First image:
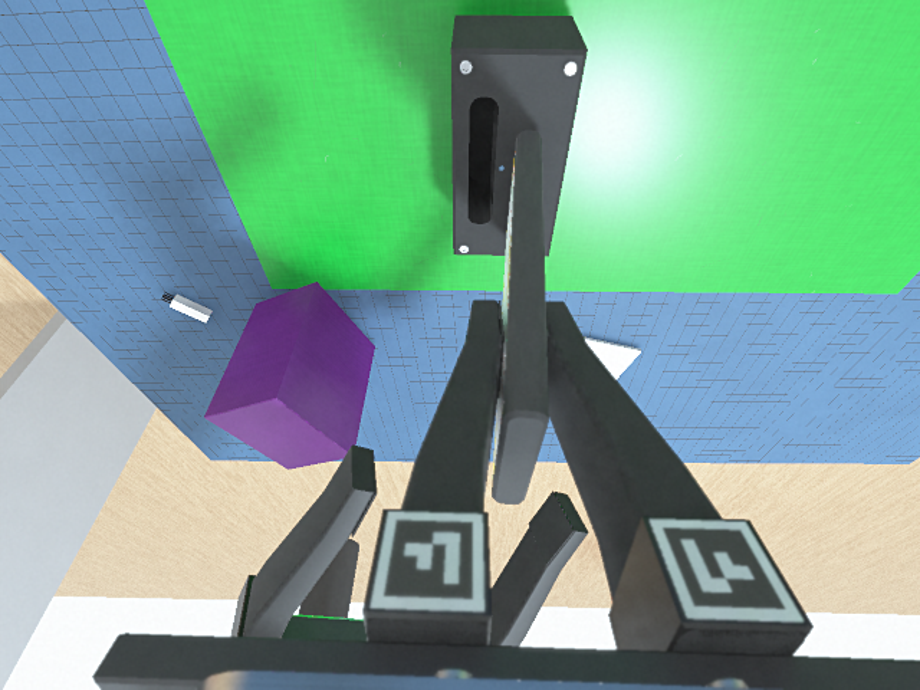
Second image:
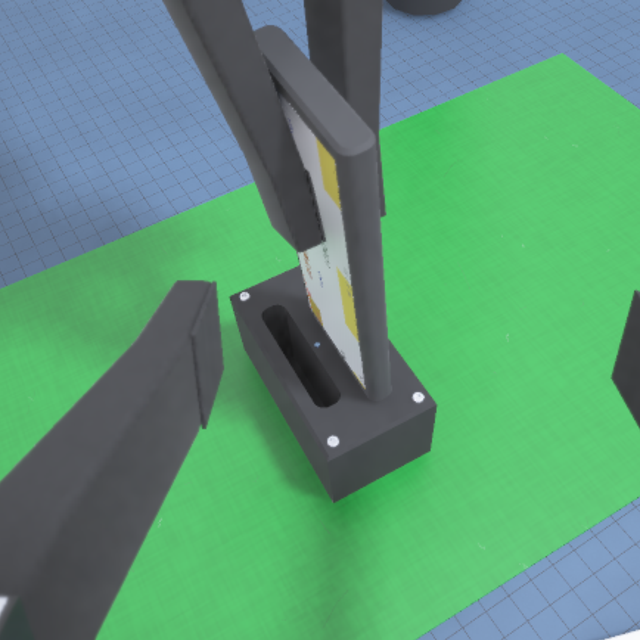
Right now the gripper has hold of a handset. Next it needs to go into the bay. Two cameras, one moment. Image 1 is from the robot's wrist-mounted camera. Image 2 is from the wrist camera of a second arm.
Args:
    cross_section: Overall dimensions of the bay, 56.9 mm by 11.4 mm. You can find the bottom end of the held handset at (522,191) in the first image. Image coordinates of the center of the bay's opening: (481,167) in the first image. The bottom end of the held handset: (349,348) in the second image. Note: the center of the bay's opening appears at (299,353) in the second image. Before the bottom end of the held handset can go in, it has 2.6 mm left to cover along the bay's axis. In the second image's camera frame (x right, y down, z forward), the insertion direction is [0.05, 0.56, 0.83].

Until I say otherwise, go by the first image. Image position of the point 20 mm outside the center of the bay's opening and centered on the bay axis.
(481,192)

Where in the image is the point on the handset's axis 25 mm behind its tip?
(521,226)

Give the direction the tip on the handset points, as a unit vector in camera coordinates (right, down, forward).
[0.10, -0.78, 0.62]

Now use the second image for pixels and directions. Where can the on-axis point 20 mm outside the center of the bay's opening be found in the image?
(294,325)

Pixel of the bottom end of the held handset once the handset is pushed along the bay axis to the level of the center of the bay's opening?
(349,351)

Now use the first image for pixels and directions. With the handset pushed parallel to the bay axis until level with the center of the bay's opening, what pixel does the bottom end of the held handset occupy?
(522,188)

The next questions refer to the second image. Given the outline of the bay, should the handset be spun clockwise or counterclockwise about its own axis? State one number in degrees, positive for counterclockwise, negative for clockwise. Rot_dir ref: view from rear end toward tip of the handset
0.0

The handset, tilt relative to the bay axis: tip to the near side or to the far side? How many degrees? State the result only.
3.2° to the far side

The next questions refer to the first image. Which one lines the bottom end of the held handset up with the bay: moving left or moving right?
left

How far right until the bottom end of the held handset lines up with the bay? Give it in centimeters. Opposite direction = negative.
-1.69
